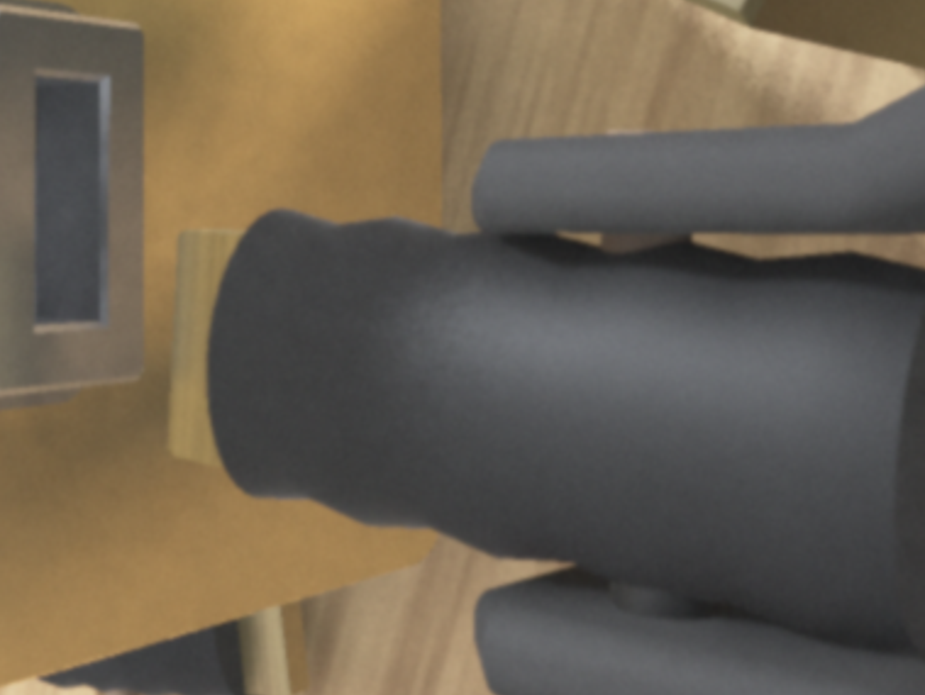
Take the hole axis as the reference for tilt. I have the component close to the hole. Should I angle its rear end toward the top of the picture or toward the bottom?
Top

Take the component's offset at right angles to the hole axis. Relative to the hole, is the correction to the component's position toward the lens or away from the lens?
Toward the lens

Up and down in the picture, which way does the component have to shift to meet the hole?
Up

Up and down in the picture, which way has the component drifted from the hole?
Down

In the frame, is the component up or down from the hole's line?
It's down from the line in the frame.
